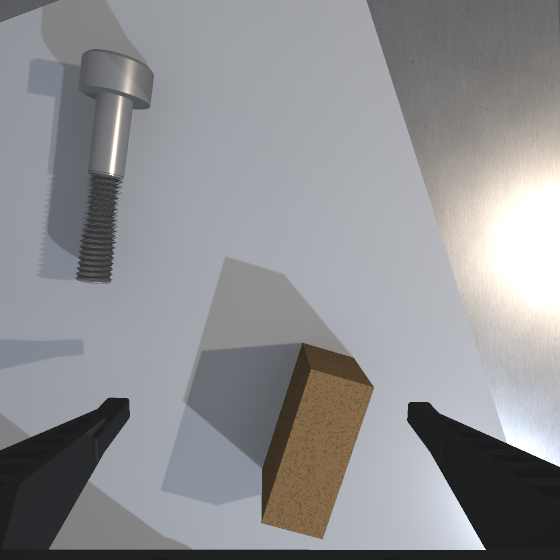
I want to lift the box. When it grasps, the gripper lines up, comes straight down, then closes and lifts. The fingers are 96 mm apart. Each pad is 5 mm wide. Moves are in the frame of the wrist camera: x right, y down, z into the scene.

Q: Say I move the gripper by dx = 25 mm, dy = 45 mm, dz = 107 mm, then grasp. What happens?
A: It's held firmly, and lifts cleanly.

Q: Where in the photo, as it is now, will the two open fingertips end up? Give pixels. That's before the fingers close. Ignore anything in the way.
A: (235, 429) and (395, 431)

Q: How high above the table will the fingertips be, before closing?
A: 30 mm

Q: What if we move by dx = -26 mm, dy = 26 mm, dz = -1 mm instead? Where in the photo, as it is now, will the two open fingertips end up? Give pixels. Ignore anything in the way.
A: (52, 487) and (334, 489)

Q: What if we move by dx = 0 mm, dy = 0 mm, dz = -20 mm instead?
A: (106, 428) and (426, 432)
